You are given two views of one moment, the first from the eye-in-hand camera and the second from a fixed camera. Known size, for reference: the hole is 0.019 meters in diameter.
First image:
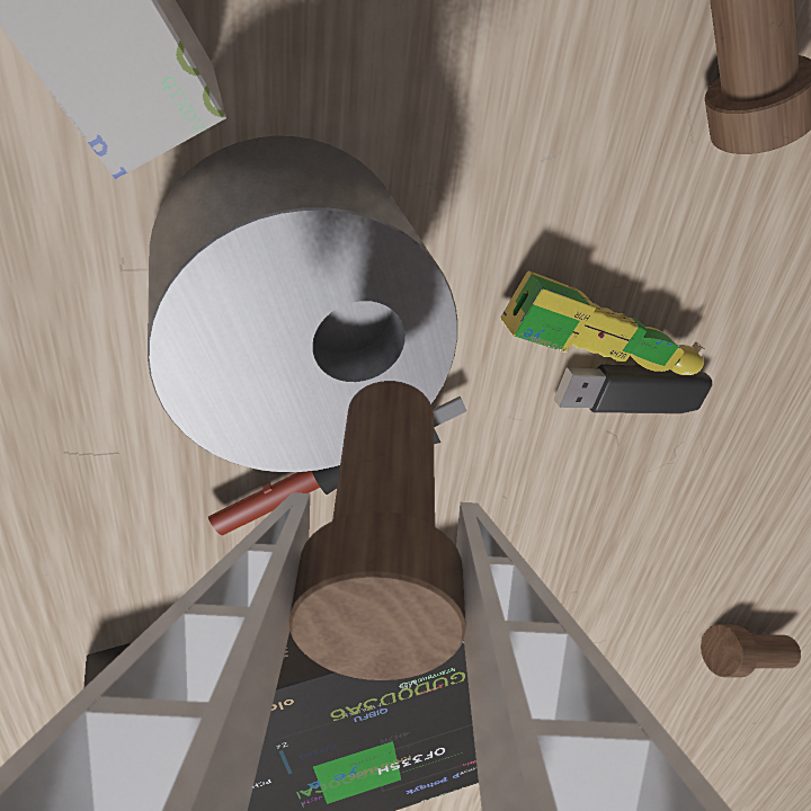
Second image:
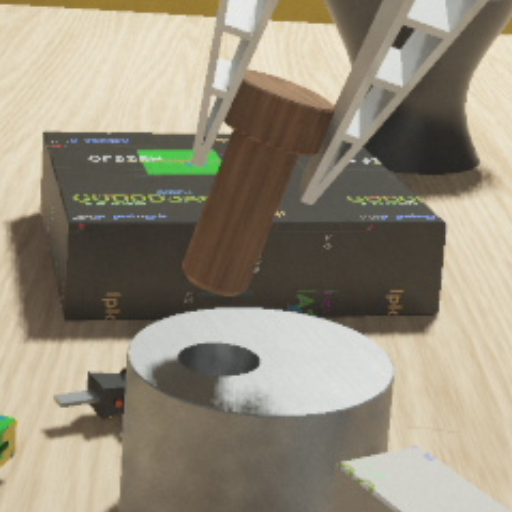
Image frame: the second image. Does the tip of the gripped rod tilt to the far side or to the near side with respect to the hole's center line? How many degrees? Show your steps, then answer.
If it were straight, the gripped rod would be seen about 70° from end-on
It's seen about 72° from end-on
Its back end leans 72 - 70 = 2° to the far side, so its tip points to the near side
So: 2 deg to the near side
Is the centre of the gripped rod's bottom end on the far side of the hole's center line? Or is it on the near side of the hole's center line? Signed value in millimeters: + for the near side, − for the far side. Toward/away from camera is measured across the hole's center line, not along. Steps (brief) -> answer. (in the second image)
The second image: tip at (211, 283), hole at (219, 358)
The first image: tip at (390, 410), hole at (359, 343)
Let g be the gap along the axis, d the offset away from the second image's camera, and s the offset to the right in the second image
s ≈ -2.8 mm
In the second image it looks 16.9 mm out along the axis: 0.92 g + 0.39 d = 16.9
In the first image it looks 13.8 mm out along the axis: 0.57 g + 0.76 d - 0.32 s = 13.8
Solving: g = 16.4 mm, d = 4.7 mm
So: -4.7
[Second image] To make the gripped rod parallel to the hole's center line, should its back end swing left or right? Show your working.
Tip at (211, 283)
30 mm back along its center line: (257, 164)
If it were straight, that would be at (219, 157)
The difference has a component of 37.9 px right
At about 4.42 px/mm, that's 37.9 / 4.42 = 8.6 mm
Its back end leans asin(8.6 / 30) = 17° that way, so its tip points left
So: Left
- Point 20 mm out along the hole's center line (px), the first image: (383, 402)
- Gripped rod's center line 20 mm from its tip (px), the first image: (386, 483)
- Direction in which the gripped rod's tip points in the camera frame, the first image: [0.02, -0.60, 0.80]
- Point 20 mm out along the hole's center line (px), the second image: (224, 276)
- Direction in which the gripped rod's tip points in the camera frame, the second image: [-0.34, 0.92, 0.16]
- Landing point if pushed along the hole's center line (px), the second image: (207, 349)
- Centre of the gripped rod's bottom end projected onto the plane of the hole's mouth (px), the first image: (371, 362)
